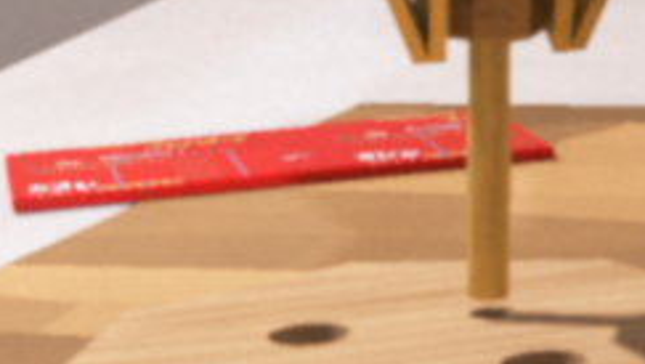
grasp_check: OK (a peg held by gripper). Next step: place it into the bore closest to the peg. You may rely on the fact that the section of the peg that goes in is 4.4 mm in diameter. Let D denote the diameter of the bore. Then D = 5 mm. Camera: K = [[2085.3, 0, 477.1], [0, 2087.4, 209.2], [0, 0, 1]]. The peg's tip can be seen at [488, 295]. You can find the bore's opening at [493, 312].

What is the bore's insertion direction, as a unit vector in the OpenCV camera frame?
[0.05, 0.97, 0.22]

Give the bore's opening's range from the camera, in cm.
21.6 cm

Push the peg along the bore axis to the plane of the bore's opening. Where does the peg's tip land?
[489, 316]

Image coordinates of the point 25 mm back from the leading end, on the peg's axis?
[489, 53]

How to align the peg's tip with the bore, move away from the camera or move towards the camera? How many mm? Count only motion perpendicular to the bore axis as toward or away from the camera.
away, 1.2 mm

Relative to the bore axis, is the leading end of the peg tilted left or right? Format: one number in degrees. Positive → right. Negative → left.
-3

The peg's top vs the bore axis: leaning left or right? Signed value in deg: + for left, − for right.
-3

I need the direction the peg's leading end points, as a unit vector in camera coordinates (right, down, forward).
[0.00, 0.98, 0.21]

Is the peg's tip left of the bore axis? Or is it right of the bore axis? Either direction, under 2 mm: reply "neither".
neither
